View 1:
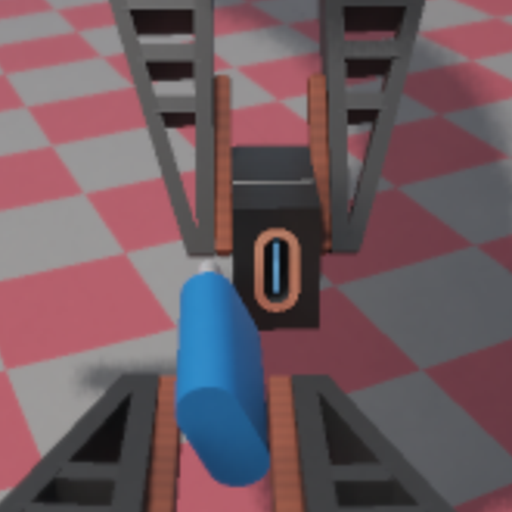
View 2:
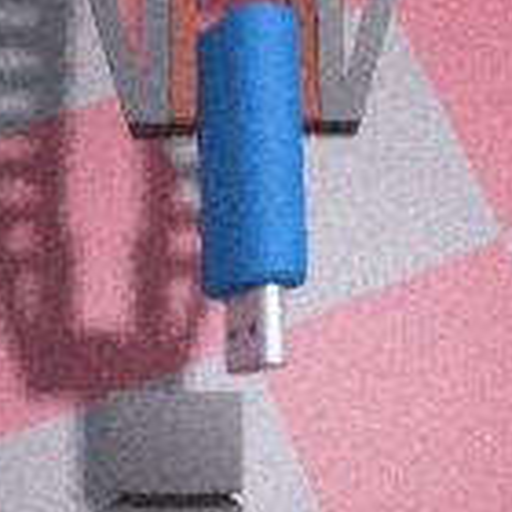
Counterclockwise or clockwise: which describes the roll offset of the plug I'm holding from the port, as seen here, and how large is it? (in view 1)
Counterclockwise, 26°.

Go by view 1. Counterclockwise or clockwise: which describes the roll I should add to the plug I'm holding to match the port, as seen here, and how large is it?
Clockwise, 26°.

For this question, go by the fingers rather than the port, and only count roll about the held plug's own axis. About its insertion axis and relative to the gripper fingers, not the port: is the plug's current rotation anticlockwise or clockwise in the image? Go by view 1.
anticlockwise

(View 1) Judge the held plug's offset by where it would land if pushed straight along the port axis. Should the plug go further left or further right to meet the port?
right

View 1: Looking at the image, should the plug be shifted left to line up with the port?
No

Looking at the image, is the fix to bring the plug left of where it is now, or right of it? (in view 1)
The fix is to bring it right.

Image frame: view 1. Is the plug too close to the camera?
No.
